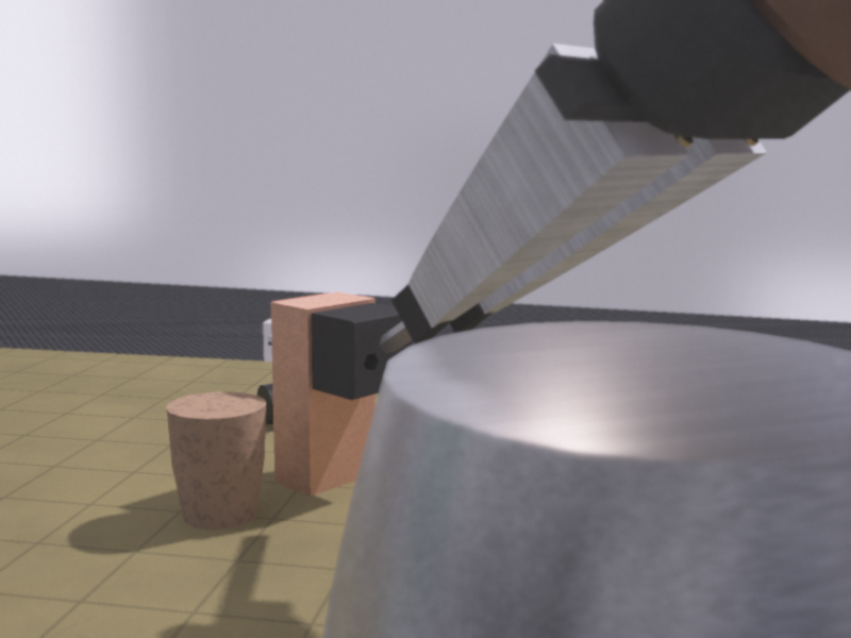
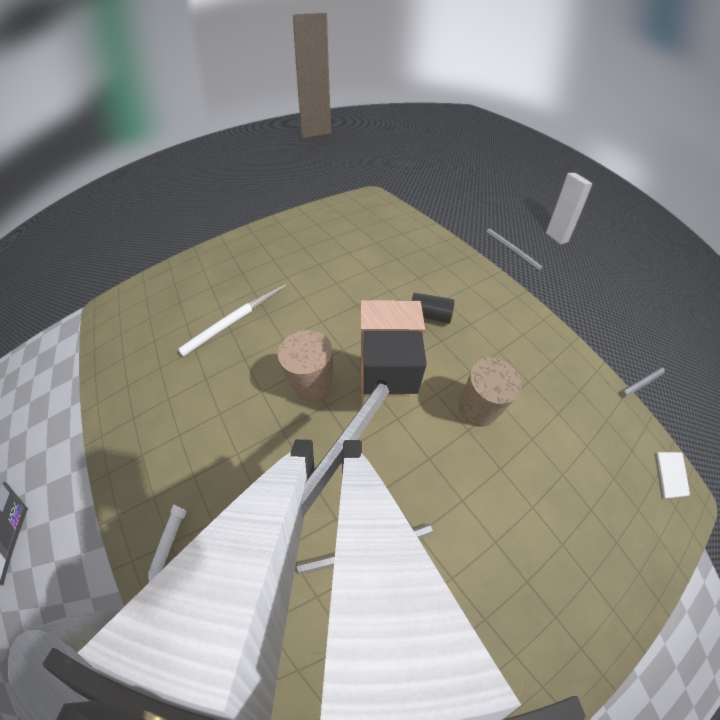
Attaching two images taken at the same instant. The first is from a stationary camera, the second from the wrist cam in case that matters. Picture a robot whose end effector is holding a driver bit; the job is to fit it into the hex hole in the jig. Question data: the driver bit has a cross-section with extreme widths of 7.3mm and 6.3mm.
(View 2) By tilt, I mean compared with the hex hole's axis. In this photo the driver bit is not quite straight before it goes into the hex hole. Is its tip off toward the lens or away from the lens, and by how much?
Away from the lens, 27°
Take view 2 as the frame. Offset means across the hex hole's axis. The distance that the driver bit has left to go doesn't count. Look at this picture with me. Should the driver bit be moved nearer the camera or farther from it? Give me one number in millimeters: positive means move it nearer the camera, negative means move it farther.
-8 mm
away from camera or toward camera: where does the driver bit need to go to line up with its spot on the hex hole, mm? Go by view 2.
away from camera, 8 mm
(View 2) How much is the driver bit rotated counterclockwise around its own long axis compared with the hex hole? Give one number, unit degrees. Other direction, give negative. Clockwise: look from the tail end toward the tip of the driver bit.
0
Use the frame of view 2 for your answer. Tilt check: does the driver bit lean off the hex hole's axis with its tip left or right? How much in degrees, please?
right, 22°
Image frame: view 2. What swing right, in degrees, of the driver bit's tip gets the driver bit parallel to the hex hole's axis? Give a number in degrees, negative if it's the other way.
-22
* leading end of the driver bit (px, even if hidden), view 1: (388,344)
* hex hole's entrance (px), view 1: (371,362)
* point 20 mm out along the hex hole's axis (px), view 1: (409,372)
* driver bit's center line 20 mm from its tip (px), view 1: (405,332)
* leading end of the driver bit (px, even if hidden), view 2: (382,389)
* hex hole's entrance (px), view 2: (380,383)
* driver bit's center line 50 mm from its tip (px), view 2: (338,452)
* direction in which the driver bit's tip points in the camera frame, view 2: [0.41, -0.43, 0.80]
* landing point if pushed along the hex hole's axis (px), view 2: (382,375)
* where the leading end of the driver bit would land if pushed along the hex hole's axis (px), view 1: (371,340)
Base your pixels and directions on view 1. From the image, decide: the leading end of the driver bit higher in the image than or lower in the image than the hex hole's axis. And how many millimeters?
higher, 8 mm
